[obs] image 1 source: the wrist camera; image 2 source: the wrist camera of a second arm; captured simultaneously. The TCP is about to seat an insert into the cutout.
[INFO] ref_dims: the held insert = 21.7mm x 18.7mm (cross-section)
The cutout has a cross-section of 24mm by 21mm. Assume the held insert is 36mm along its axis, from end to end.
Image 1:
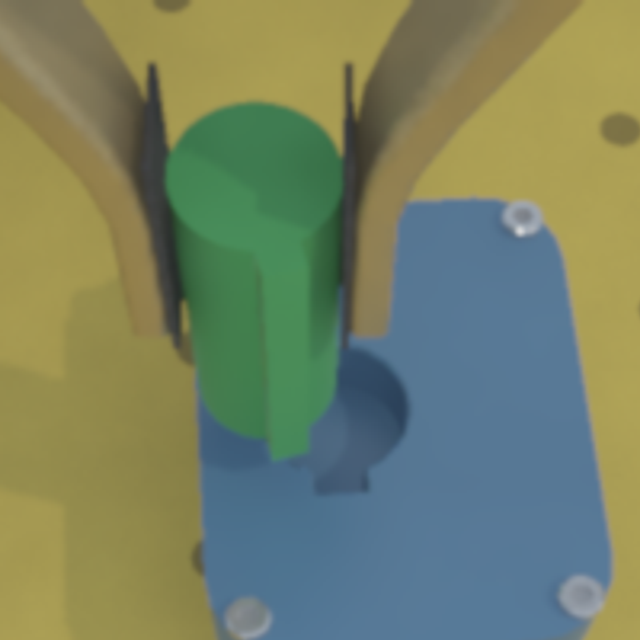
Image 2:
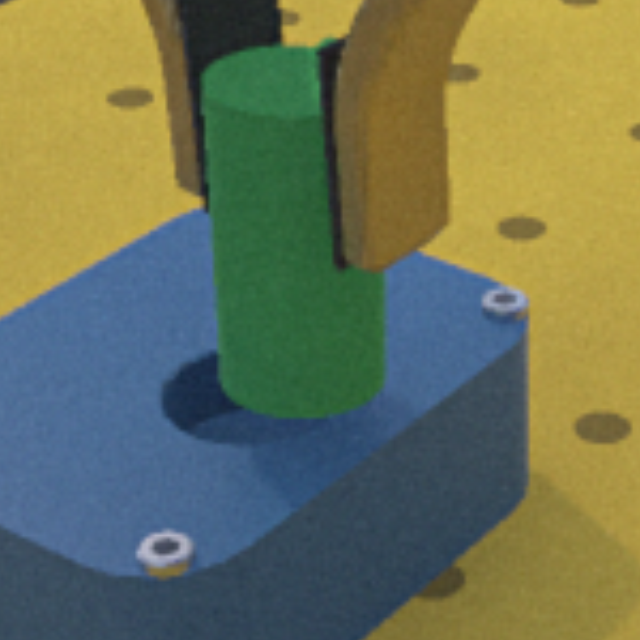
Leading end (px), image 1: [267, 377]
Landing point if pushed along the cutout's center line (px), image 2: [307, 420]
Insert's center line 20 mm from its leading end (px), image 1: [261, 278]
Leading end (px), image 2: [303, 375]

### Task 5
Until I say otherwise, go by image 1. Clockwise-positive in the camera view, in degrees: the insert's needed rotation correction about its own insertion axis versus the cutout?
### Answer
11°

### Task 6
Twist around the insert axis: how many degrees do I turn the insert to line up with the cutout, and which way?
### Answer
11°, clockwise
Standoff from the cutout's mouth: 6.3 mm
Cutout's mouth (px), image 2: [253, 392]

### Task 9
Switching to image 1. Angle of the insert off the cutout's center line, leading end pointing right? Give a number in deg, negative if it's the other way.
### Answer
0
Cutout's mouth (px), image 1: [333, 407]
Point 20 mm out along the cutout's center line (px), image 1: [335, 310]

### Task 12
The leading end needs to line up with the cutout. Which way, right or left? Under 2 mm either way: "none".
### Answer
Right

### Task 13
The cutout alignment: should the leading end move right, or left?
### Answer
Right

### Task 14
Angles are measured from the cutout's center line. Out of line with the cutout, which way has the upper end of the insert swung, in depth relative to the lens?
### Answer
Toward the lens

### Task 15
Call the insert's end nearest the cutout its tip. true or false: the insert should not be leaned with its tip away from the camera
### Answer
true
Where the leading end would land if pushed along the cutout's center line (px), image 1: [268, 405]
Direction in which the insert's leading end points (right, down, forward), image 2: [-0.07, 0.84, 0.54]
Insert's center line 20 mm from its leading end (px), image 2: [297, 218]
